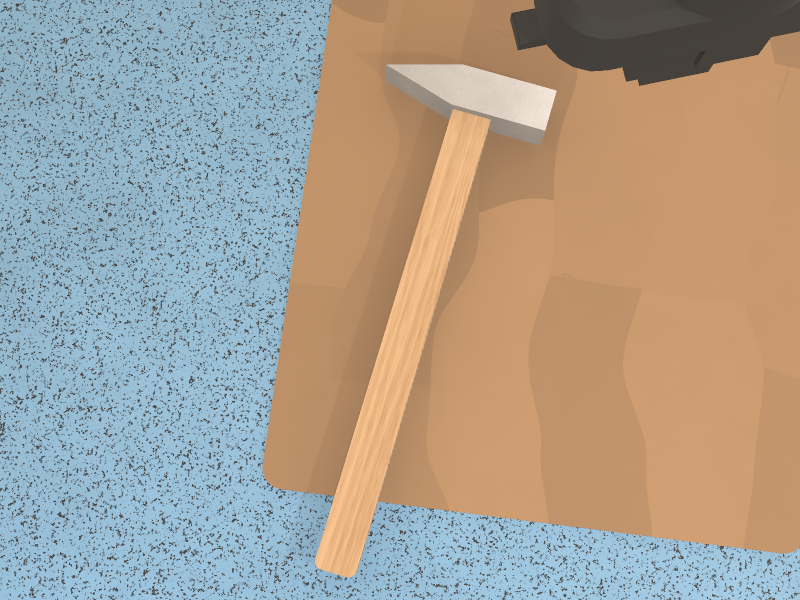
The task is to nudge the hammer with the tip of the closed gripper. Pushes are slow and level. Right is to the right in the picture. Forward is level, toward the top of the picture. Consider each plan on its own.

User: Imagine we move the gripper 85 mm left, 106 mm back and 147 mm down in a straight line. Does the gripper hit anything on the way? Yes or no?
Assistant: Yes

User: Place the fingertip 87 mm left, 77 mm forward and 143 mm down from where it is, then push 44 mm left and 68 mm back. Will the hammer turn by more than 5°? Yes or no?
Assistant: Yes

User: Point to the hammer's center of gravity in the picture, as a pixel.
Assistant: (471, 135)
